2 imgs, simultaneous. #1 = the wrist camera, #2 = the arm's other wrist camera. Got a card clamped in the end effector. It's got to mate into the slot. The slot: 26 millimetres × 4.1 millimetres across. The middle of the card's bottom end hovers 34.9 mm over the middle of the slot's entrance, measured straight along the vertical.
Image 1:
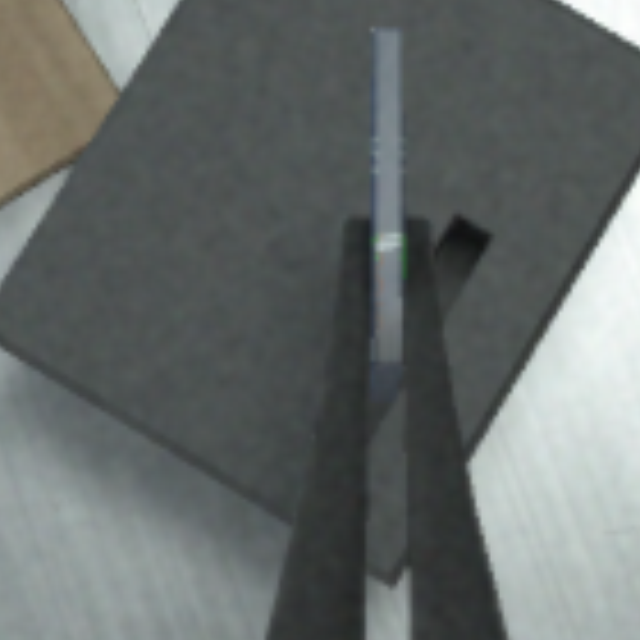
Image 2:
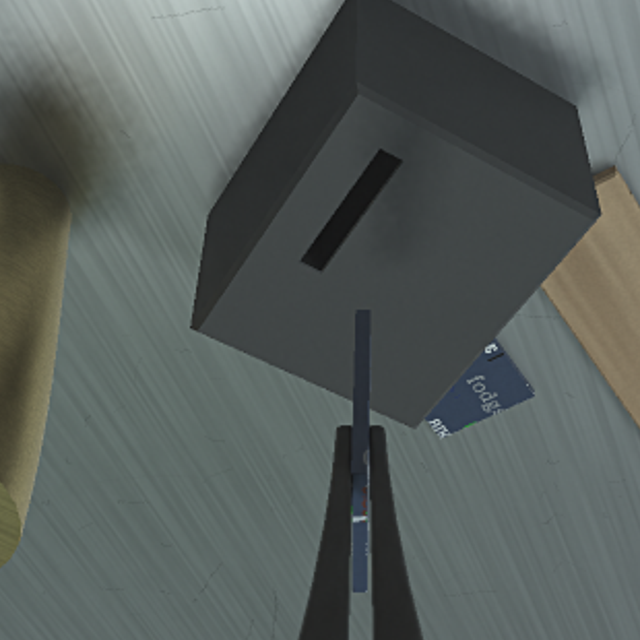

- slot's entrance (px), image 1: (406, 339)
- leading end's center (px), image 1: (382, 257)
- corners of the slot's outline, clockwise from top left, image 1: (456, 214), (493, 236), (354, 467), (317, 445)
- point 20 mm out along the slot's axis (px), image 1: (408, 323)
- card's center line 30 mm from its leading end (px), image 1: (388, 199)
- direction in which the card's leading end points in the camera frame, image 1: [-0.02, 0.19, 0.98]
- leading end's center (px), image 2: (363, 370)
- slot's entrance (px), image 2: (349, 213)
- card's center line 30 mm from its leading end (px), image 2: (359, 524)
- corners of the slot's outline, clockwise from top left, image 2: (379, 149), (401, 161), (320, 272), (299, 262)
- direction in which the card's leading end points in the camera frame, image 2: [0.02, -0.68, 0.73]
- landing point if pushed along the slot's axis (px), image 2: (363, 234)
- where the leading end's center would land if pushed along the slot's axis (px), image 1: (381, 294)
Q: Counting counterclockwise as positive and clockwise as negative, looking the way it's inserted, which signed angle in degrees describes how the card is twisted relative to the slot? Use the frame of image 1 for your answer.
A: 31.2°
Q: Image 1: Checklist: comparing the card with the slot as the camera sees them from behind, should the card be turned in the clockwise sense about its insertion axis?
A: Yes
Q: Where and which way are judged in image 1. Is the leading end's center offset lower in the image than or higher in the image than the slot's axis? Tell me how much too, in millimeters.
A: higher, 4.4 mm
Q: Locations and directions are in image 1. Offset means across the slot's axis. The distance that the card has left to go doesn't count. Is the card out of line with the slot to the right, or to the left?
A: left
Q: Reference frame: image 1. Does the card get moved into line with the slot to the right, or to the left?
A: right
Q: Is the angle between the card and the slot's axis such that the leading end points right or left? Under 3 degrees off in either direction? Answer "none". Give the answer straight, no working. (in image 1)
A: none
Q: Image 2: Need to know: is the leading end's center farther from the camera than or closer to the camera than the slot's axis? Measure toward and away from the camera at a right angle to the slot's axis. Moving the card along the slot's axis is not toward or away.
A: farther
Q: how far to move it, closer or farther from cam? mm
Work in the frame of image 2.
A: closer, 4.4 mm
